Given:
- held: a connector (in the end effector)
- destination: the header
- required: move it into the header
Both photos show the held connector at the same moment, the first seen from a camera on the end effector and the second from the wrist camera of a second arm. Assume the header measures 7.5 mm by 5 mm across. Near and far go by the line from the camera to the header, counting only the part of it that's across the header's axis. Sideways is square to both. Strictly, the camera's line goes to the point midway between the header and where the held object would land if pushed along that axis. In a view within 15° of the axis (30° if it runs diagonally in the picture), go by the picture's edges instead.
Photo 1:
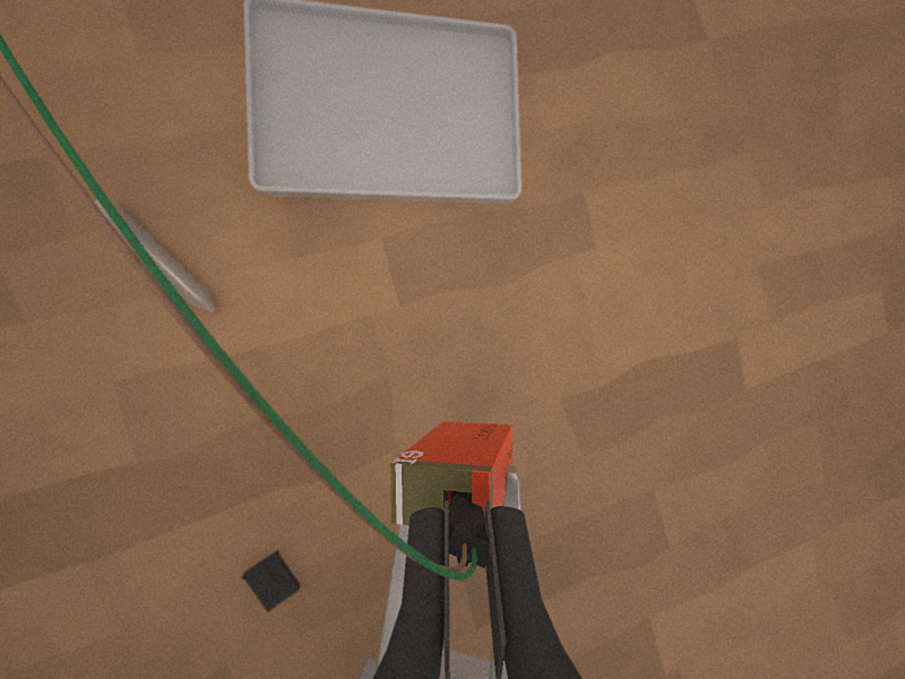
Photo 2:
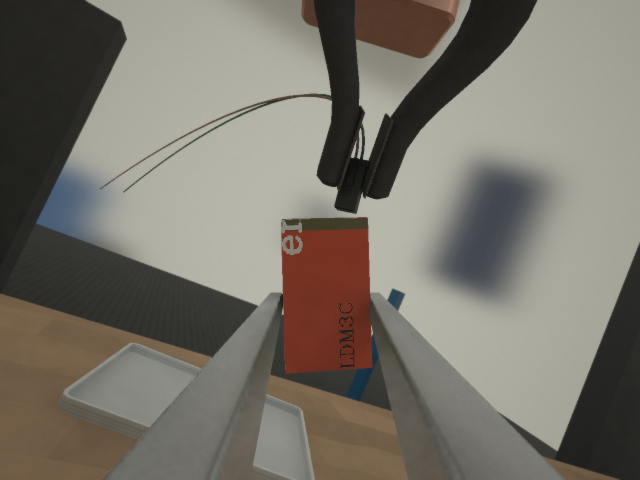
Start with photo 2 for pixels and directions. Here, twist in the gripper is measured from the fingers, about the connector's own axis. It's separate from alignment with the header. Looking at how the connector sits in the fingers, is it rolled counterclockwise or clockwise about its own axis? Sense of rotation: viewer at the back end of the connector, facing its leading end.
clockwise
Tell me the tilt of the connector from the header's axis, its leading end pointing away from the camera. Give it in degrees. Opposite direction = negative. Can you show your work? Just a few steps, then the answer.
Leading end at (345, 210)
10 mm back along its center line: (352, 182)
If it were straight, that would be at (344, 180)
The difference has a component of 0.5 px away from the camera
At about 0.48 px/mm, that's 0.5 / 0.48 = 1.0 mm
Its back end leans asin(1.0 / 10) = 6° that way, so its leading end points towards the camera
=> -6
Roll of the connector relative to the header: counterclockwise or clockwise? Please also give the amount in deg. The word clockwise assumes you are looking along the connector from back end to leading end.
23 deg clockwise
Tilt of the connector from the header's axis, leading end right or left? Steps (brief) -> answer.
Leading end at (345, 210)
10 mm back along its center line: (352, 182)
If it were straight, that would be at (344, 180)
The difference has a component of 8.2 px right
At about 3.02 px/mm, that's 8.2 / 3.02 = 2.7 mm
Its back end leans asin(2.7 / 10) = 16° that way, so its leading end points left
=> left
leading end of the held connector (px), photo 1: (465, 509)
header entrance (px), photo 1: (457, 501)
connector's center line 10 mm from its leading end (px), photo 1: (467, 529)
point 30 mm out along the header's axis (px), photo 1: (412, 578)
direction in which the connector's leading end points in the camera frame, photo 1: [-0.01, 0.05, 1.00]
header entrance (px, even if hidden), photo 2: (337, 219)
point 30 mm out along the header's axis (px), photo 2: (334, 128)
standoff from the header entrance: 2.7 mm
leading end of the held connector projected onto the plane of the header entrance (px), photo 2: (345, 218)
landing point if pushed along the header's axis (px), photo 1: (467, 504)
